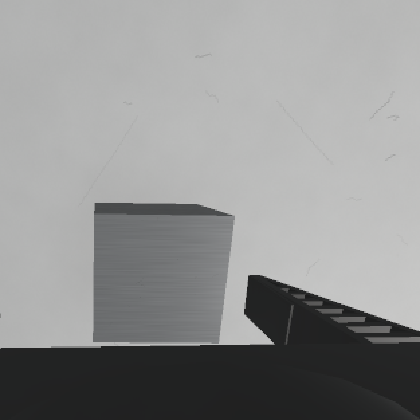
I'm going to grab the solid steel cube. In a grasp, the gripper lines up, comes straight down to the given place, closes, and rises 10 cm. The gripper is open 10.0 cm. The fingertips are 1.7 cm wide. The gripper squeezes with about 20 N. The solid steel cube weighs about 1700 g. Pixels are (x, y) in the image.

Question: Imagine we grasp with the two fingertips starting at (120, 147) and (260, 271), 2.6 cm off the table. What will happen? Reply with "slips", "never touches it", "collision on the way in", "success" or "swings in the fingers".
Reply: slips
